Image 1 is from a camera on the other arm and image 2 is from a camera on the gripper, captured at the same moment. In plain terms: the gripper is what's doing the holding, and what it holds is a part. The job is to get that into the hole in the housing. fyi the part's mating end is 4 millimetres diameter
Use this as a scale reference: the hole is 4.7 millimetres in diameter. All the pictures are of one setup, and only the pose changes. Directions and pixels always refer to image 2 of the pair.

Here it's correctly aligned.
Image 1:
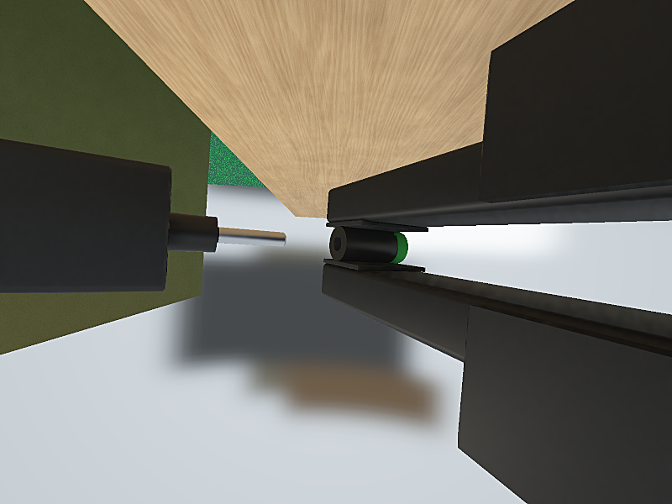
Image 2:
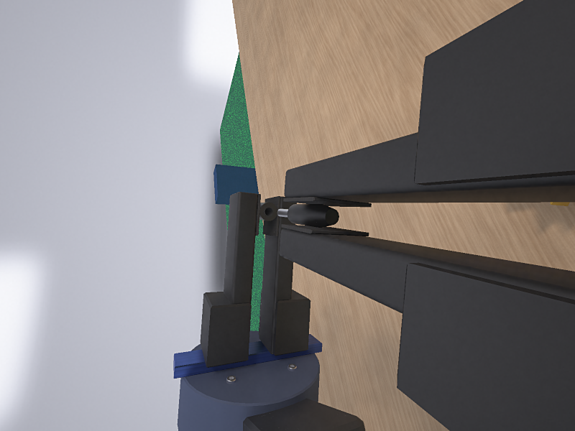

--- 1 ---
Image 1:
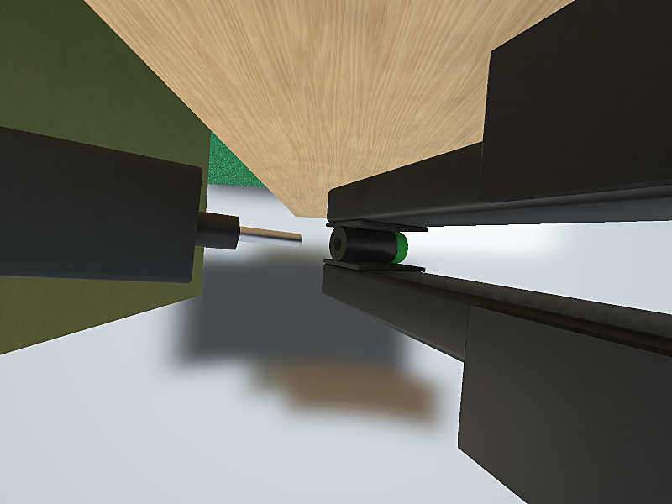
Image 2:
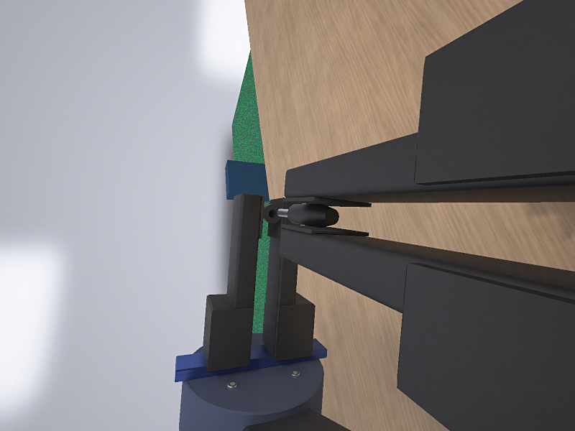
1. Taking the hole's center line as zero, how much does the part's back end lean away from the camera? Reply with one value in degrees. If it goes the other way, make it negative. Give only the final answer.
2.3
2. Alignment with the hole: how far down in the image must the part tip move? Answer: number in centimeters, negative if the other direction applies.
0.1

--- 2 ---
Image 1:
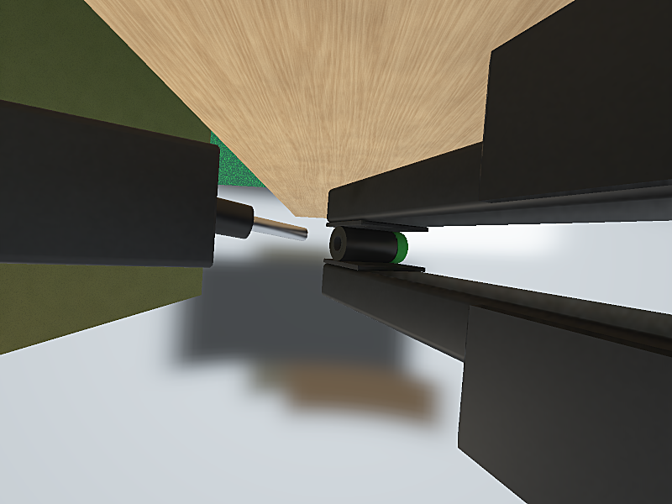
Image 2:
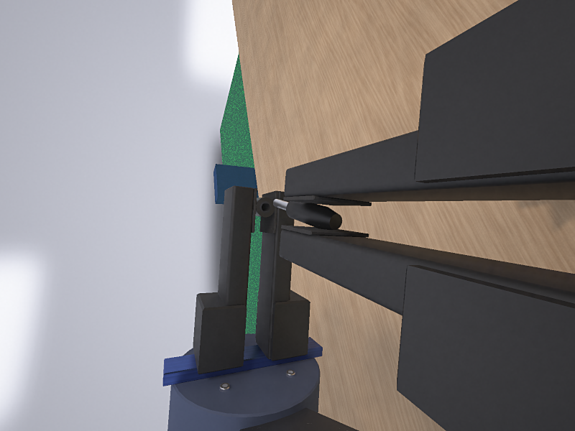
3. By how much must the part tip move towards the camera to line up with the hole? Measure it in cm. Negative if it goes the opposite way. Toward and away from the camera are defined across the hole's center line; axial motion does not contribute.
0.2
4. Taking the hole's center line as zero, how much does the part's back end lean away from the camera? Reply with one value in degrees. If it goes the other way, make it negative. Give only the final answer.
5.6
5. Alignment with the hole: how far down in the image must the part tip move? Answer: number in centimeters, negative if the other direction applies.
0.2

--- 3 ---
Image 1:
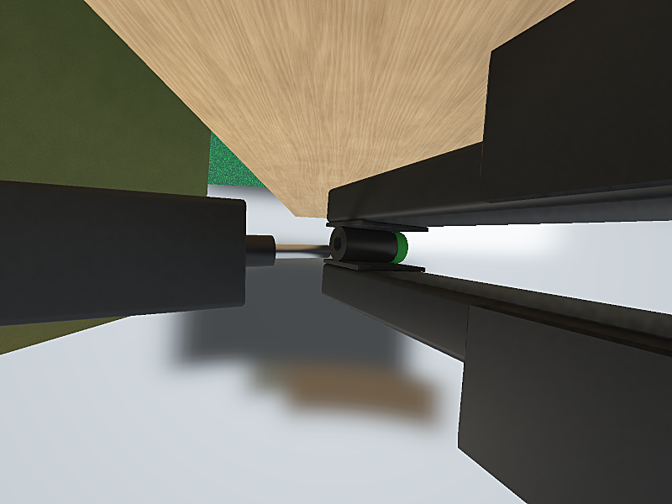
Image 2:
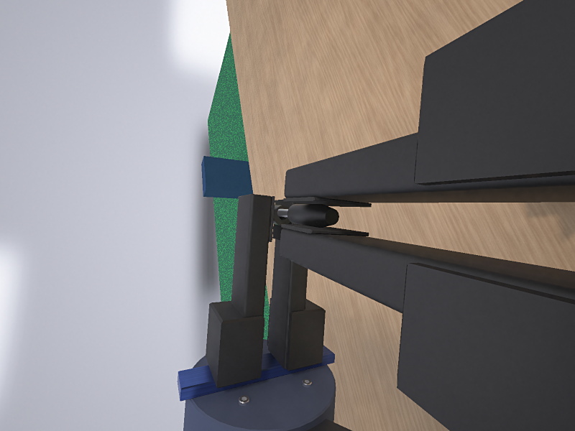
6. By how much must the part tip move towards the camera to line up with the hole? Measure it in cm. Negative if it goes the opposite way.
-0.3
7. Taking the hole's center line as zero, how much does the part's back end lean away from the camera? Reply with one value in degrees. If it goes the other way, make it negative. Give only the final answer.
-2.9
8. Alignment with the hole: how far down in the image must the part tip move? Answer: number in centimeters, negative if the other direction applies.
0.1
